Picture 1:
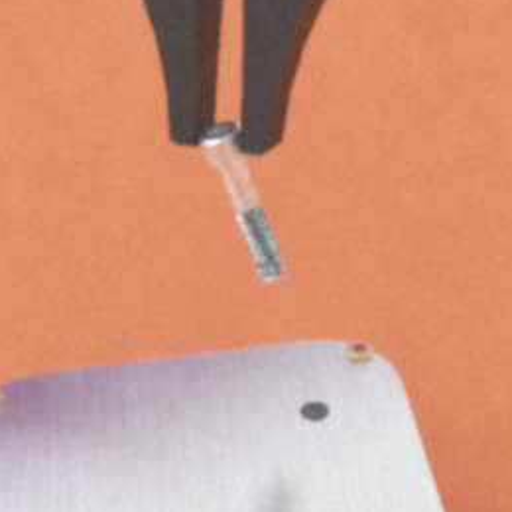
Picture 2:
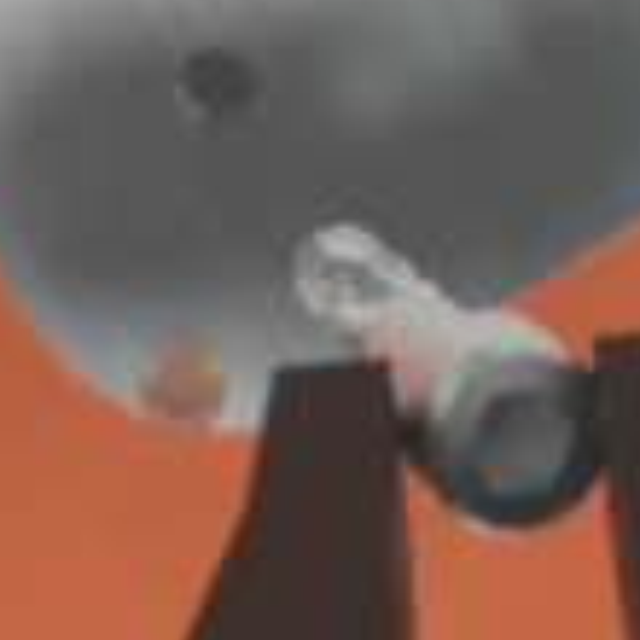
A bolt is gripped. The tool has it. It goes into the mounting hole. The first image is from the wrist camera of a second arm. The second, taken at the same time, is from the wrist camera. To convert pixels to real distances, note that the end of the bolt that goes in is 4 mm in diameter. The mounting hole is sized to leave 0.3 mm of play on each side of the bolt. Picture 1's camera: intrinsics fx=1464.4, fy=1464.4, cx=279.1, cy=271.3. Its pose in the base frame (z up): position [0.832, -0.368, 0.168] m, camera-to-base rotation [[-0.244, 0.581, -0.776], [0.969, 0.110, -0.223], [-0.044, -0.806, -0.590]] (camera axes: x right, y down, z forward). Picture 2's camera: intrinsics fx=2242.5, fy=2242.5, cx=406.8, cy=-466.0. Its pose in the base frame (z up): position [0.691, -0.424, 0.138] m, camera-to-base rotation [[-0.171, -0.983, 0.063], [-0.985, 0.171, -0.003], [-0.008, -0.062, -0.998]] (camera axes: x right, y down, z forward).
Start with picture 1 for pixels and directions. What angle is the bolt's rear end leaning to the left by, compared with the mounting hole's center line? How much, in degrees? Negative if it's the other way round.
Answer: 15

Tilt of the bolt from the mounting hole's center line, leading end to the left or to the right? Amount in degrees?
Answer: 15° right

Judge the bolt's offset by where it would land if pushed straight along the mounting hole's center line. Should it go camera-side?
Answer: Yes.

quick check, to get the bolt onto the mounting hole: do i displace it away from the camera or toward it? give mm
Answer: toward the camera, 6.3 mm

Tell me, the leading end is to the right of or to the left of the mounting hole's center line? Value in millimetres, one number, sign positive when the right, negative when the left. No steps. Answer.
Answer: -5.2

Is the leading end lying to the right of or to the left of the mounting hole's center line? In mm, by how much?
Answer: 5.2 mm left

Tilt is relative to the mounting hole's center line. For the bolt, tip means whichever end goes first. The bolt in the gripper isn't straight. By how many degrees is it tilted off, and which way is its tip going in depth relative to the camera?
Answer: 5°, tip toward the camera

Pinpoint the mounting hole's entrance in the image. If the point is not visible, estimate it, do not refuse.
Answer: [314, 411]

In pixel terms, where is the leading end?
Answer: [273, 272]

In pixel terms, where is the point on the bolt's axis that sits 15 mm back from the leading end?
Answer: [239, 186]

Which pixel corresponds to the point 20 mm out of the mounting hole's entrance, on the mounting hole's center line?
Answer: [310, 306]

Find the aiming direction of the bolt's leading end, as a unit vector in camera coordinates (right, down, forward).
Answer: [0.31, 0.81, 0.50]

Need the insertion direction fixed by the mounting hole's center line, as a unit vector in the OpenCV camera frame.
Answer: [0.04, 0.81, 0.59]

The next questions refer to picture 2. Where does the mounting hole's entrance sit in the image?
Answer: [212, 92]

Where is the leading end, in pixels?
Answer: [339, 273]

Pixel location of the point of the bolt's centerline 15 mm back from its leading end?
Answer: [440, 366]

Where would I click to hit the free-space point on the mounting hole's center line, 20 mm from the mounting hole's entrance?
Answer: [168, 179]

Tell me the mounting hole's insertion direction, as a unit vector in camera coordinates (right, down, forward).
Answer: [0.01, 0.06, 1.00]

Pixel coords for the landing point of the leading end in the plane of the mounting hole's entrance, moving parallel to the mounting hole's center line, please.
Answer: [355, 161]

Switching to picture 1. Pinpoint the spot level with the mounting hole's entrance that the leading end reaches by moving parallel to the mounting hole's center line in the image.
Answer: [279, 385]

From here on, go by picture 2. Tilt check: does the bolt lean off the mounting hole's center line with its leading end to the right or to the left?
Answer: Left

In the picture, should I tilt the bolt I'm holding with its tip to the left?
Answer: No

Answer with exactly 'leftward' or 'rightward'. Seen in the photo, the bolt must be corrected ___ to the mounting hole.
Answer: leftward

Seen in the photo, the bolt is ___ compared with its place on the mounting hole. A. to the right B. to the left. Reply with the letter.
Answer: A
